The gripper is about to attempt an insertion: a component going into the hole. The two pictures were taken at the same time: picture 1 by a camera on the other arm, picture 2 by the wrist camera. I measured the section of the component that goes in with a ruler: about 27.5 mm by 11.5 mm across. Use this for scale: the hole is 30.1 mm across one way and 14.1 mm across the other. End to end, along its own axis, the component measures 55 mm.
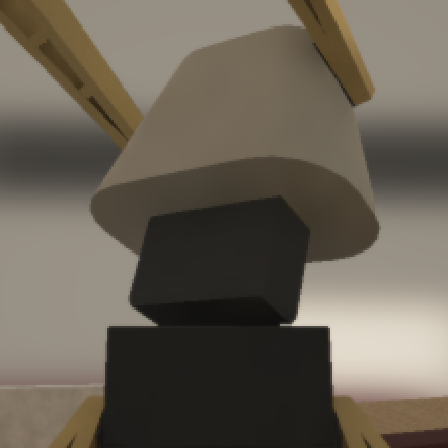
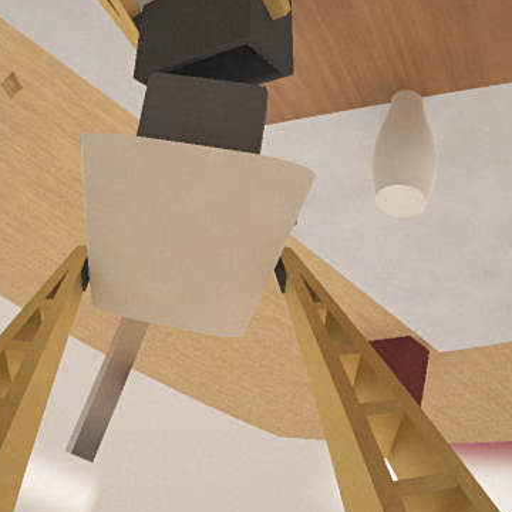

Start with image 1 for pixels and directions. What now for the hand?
Swing the component's tail end 10.9 degrees to the left and 3.2 degrees nearer to the camera, pivoting on its tip. Roll it 32.3 degrees anticlockwise, as seen from its tail end. Move the component 1.7 mm to the right and 2.1 mm further from the camera. Then slide it straight in.

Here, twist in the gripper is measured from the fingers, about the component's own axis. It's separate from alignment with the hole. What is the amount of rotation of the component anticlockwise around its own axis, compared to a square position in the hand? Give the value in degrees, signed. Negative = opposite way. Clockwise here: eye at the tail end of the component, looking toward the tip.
8.8
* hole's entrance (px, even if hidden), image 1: (218, 343)
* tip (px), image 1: (208, 315)
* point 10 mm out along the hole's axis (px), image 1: (218, 288)
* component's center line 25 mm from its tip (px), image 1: (235, 191)
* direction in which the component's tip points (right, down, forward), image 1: [-0.19, 0.90, -0.39]
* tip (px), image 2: (210, 86)
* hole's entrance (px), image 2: (211, 76)
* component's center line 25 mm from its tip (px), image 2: (191, 190)
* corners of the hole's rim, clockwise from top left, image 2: (147, 81), (246, 45), (279, 73), (182, 102)
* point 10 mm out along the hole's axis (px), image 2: (209, 113)
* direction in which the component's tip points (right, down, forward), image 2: [0.19, -0.97, 0.12]
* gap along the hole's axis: 4.3 mm
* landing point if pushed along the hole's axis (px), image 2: (211, 71)
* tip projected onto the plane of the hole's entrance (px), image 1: (208, 339)
